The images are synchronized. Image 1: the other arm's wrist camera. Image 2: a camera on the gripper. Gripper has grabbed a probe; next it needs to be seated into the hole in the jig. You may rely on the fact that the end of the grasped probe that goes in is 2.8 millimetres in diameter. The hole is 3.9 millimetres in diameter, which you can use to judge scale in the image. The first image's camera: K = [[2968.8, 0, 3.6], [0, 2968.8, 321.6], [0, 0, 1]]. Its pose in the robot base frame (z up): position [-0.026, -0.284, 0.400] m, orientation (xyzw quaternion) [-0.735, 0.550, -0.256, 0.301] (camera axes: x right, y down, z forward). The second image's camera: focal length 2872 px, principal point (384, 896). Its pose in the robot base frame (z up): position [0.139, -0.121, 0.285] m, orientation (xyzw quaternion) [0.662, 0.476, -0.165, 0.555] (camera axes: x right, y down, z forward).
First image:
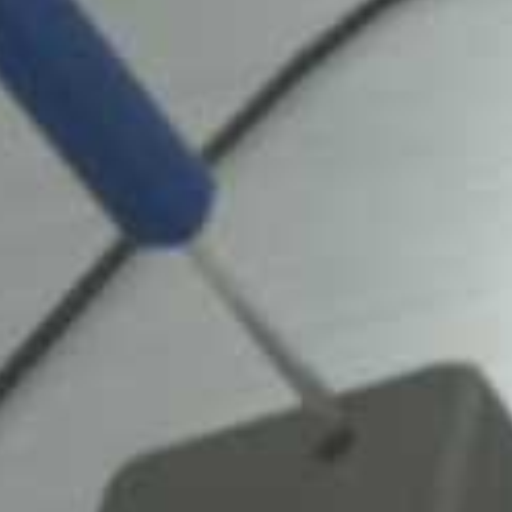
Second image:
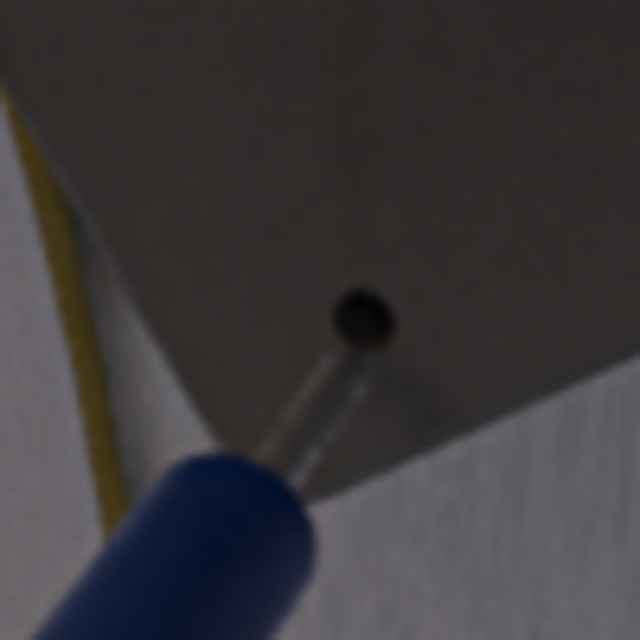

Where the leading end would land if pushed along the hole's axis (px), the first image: (346, 432)
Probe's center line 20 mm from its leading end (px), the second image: (266, 484)

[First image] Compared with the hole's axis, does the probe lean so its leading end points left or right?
Right

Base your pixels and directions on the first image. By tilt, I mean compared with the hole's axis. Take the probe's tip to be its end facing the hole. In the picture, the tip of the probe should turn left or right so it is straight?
left

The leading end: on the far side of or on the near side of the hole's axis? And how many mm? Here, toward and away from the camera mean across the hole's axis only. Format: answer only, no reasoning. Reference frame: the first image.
0.6 mm to the far side
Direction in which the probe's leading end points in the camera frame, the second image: [0.24, -0.51, 0.83]
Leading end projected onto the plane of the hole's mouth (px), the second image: (362, 348)
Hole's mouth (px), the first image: (335, 445)
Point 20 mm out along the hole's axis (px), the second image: (241, 450)
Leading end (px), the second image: (361, 349)
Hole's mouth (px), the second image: (364, 321)
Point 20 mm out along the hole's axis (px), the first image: (217, 286)

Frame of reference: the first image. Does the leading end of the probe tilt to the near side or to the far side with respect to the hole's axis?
Near side

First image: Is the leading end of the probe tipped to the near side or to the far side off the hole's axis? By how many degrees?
4° to the near side
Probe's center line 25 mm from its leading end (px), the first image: (186, 229)
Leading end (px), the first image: (345, 431)

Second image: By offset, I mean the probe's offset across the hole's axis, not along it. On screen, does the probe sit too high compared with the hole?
No
